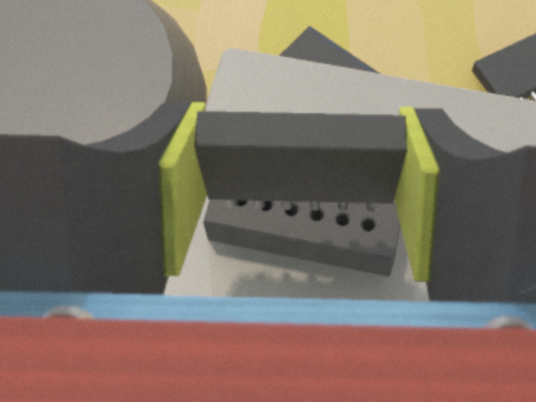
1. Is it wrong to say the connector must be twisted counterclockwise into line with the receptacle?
Yes
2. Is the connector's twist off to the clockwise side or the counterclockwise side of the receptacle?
counterclockwise
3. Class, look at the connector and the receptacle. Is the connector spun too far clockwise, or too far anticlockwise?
anticlockwise
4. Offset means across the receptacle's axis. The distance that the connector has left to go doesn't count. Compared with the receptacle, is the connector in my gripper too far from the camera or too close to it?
It's too close to the camera.
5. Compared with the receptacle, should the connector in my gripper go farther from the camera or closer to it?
It should go farther from the camera.
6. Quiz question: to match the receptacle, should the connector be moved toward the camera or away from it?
Away from it
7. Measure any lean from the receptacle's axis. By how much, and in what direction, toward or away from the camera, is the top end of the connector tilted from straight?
2° toward the camera
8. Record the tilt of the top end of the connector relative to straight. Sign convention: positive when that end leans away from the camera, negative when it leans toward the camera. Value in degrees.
-2°
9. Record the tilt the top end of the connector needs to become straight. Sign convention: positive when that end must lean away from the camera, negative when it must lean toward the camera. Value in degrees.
2°
